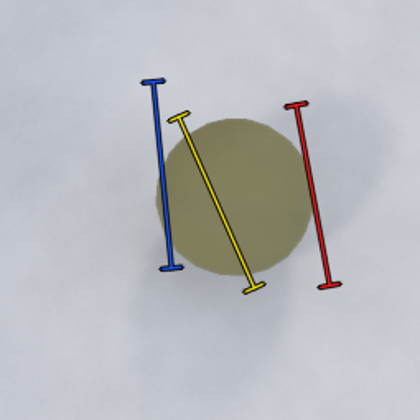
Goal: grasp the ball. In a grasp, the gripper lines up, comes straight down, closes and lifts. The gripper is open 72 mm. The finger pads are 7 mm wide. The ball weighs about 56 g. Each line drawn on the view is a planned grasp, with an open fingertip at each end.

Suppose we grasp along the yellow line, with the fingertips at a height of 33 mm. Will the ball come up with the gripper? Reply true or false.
true
